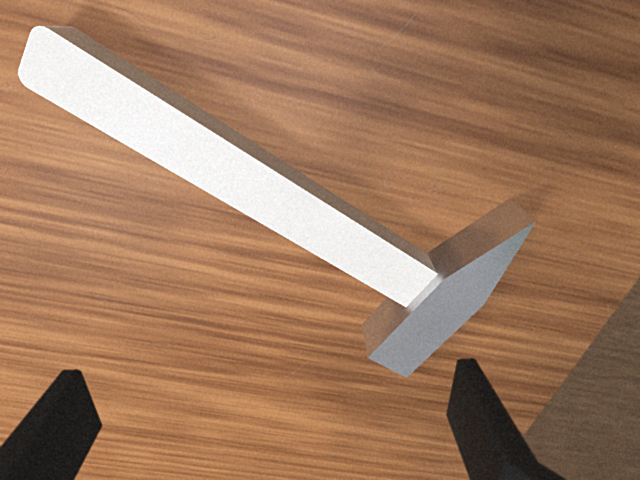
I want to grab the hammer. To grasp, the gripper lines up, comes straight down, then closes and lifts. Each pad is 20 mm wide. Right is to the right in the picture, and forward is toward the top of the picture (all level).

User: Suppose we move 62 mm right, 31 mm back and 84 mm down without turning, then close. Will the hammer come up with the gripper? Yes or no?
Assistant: Yes

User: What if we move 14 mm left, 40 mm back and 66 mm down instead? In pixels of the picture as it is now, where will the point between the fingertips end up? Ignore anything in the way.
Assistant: [256, 336]

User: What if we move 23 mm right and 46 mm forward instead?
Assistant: [383, 221]

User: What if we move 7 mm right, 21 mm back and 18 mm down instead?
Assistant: [304, 394]

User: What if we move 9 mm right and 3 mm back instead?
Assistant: [312, 401]
